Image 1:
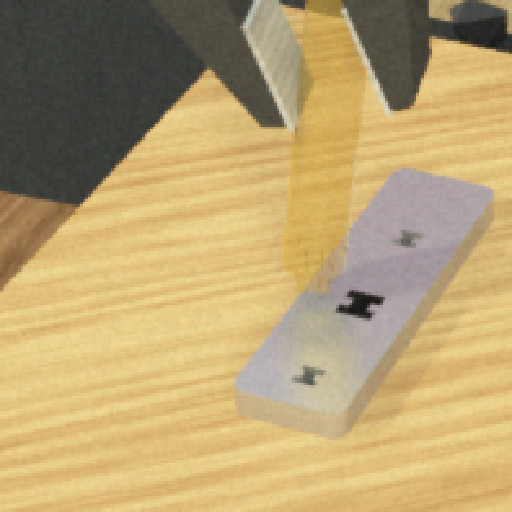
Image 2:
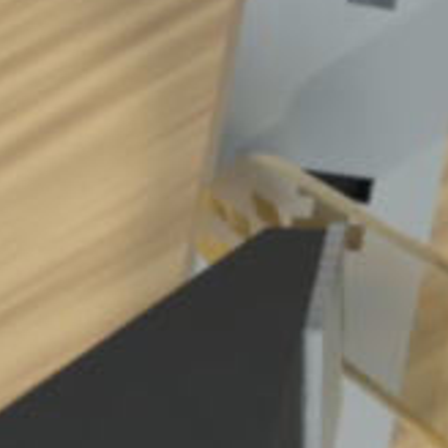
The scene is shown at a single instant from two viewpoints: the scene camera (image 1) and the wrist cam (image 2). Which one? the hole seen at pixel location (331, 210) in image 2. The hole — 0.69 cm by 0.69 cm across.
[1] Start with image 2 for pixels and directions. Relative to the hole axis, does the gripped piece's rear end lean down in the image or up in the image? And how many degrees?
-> Down, 1 degree
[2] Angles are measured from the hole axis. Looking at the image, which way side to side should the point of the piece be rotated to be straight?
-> Right
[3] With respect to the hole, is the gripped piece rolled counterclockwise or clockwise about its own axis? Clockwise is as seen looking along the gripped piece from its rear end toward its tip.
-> Counterclockwise
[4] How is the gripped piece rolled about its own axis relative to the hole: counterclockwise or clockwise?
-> Counterclockwise
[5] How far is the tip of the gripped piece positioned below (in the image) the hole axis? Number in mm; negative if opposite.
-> -1.6
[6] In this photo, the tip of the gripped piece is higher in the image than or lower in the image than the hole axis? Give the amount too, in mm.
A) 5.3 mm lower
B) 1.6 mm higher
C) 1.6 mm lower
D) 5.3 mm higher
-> B
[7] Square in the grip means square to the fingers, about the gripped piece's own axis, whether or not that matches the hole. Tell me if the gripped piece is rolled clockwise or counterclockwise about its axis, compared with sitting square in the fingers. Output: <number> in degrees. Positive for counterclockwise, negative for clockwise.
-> 15
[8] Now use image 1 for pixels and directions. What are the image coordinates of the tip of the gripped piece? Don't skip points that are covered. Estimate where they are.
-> (312, 282)
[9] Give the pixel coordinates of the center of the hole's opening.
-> (360, 304)
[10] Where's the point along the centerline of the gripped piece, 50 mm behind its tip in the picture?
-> (333, 63)
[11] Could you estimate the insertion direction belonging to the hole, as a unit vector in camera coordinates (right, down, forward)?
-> [-0.02, 0.80, 0.59]
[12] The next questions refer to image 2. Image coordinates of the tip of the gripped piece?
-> (238, 207)
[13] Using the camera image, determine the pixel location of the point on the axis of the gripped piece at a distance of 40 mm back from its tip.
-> (402, 322)
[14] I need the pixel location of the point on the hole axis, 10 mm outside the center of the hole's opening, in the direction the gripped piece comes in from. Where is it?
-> (356, 234)
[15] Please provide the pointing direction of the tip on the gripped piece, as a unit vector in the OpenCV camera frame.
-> [-0.45, -0.11, 0.89]
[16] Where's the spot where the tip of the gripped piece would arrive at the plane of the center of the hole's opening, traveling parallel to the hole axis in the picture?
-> (232, 201)
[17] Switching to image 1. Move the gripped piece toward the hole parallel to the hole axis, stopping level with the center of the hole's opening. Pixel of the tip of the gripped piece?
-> (312, 294)
